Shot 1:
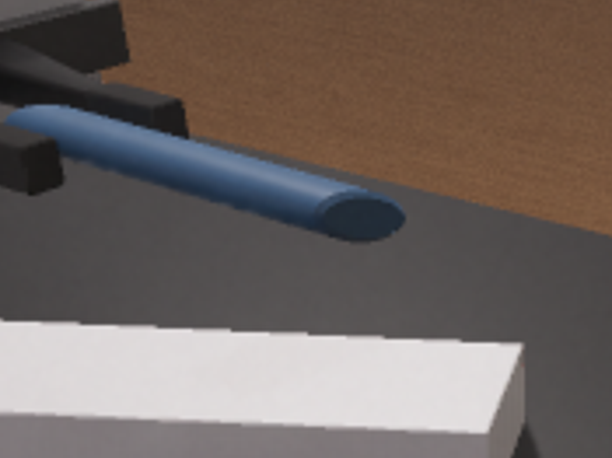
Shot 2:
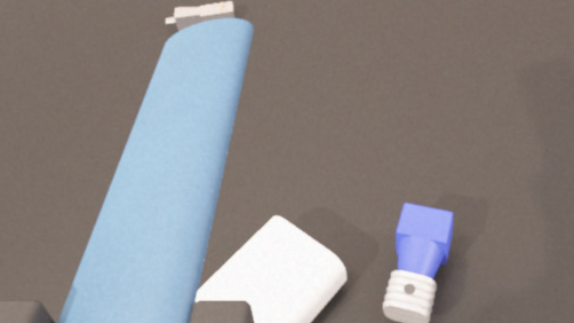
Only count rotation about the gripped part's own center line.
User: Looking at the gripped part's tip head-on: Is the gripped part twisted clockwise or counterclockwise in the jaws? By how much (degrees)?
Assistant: 20° clockwise

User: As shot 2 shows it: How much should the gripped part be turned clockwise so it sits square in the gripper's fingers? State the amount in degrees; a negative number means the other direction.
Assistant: 20
